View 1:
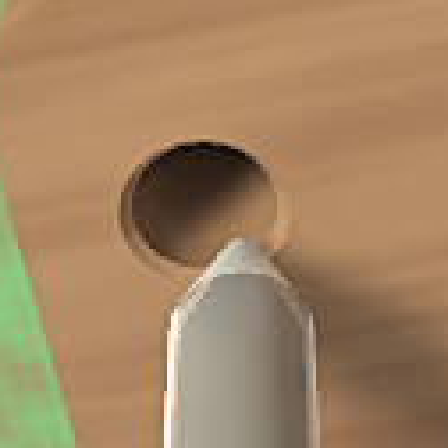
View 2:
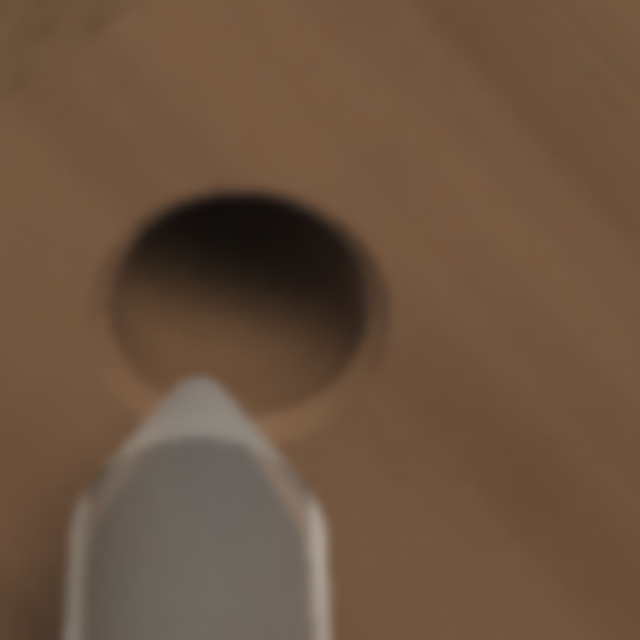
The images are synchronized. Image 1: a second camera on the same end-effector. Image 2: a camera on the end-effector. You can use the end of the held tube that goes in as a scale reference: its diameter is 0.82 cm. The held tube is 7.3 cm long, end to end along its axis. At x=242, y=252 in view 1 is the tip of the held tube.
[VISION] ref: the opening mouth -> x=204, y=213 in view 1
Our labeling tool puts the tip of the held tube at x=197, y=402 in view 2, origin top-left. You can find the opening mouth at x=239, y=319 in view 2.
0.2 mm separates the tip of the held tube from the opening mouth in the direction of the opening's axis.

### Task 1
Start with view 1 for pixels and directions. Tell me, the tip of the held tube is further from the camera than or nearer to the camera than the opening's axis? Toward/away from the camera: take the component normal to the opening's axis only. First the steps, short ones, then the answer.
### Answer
View 1: tip at x=242, y=252, opening at x=204, y=213
View 2: tip at x=197, y=402, opening at x=239, y=319
Let g be the gap along the axis, d the offset away from view 1's camera, and s the offset to the right in view 1
s ≈ 2.3 mm
In view 1 it looks 2.2 mm out along the axis: 0.57 g + 0.82 d - 0.01 s = 2.2
In view 2 it looks -1.5 mm across the axis (right is positive): -0.91 d + 0.4 s = -1.5
Solving: g = 0.1 mm, d = 2.7 mm
=> further
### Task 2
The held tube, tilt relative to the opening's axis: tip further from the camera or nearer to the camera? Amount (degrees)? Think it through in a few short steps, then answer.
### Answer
If it were straight, the held tube would be seen about 36° from end-on
It's seen about 36° from end-on
Its rear end leans 36 - 36 = 0°
=> 0 degrees
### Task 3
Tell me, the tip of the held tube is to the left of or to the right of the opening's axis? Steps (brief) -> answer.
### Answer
Tip at x=242, y=252, opening at x=204, y=213
Gap along the axis ≈ 0.2 mm
Pushed straight in, it lands at x=242, y=251
Its miss has a component of 38.2 px to the right
Scale that way ≈ 16.7 px/mm
Offset = 38.2 / 16.7 = 2.3 mm
=> right
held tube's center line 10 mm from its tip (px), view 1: x=241, y=364
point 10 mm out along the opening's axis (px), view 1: x=201, y=322
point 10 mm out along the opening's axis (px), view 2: x=242, y=511
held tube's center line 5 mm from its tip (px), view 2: x=197, y=497
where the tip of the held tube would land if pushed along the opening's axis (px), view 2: x=197, y=400
